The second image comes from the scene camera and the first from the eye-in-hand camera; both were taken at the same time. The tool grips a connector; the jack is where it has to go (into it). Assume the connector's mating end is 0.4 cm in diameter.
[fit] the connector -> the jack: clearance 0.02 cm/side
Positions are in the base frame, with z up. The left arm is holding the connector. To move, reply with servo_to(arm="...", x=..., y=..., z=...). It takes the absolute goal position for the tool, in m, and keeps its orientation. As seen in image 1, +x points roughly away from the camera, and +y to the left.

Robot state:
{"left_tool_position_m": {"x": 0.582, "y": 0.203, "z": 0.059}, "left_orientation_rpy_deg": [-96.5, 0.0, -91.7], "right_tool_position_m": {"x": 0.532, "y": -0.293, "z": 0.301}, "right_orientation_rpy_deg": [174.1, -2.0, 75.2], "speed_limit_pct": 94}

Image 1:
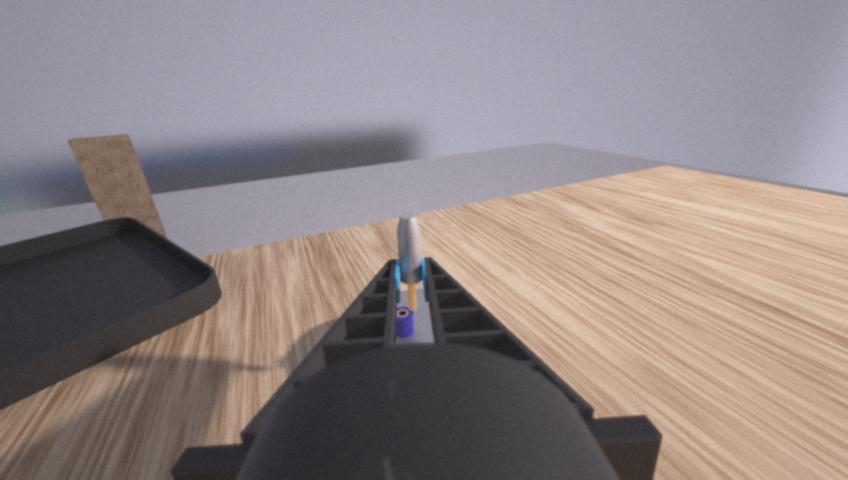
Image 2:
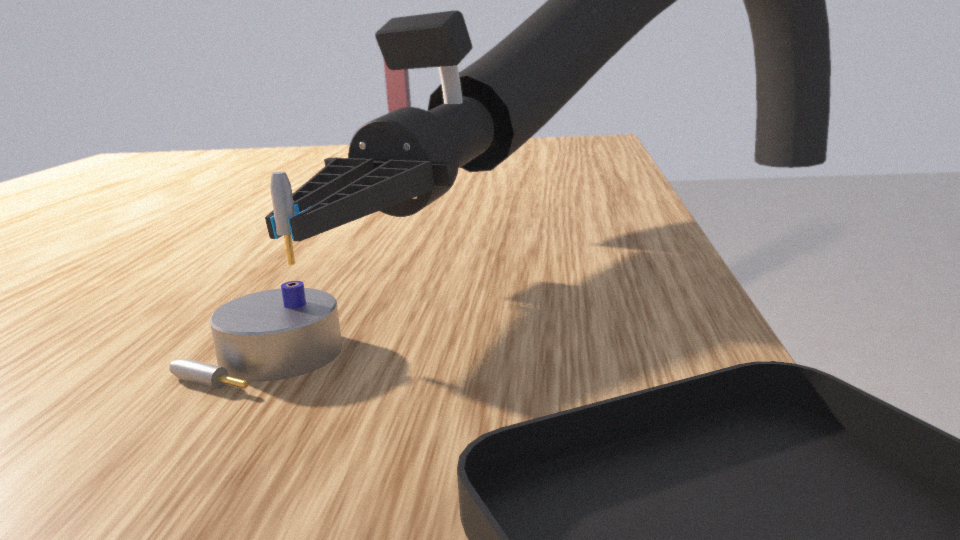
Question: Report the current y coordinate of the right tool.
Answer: -0.293 m
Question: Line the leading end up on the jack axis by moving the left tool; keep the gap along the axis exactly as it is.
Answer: servo_to(arm="left", x=0.590, y=0.209, z=0.059)
